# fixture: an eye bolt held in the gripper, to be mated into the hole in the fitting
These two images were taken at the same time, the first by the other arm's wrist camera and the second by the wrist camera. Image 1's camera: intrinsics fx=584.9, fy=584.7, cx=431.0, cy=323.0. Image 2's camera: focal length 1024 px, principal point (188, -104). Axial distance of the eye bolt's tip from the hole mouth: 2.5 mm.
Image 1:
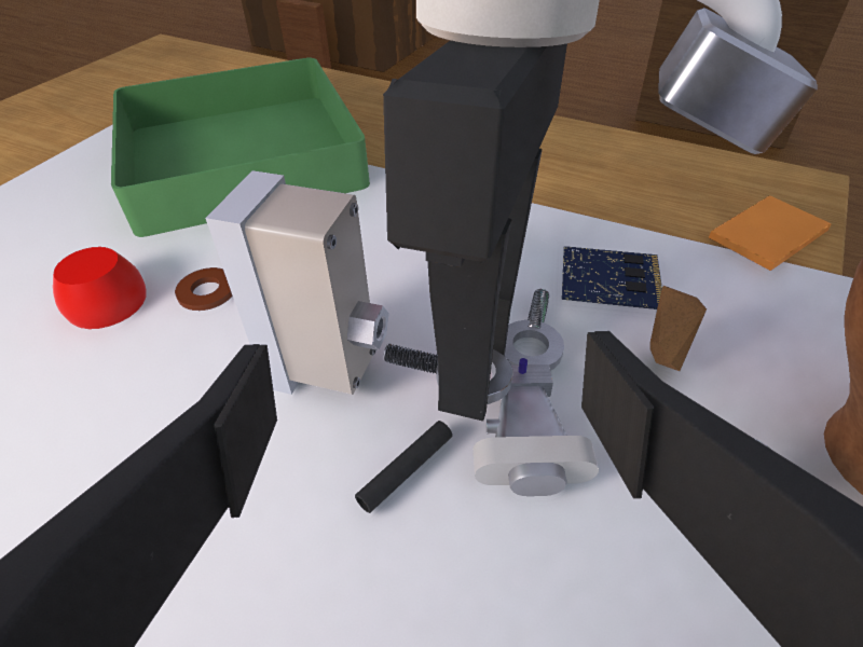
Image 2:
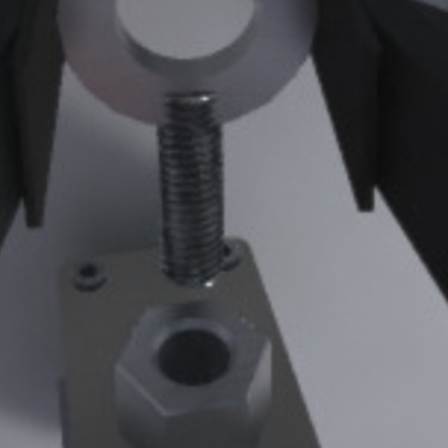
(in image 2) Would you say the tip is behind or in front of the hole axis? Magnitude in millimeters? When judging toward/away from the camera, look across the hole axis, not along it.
behind, 14.1 mm
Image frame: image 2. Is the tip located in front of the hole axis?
no
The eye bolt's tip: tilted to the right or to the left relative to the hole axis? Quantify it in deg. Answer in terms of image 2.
0°
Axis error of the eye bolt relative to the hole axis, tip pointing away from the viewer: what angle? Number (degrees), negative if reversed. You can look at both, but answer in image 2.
-1
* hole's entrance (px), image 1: (381, 328)
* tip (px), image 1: (386, 352)
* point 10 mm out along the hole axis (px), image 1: (400, 332)
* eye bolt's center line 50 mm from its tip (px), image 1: (483, 375)
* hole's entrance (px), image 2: (193, 350)
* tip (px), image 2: (192, 267)
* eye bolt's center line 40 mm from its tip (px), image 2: (187, 39)
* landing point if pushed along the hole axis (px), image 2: (192, 280)
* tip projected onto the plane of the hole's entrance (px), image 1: (381, 351)
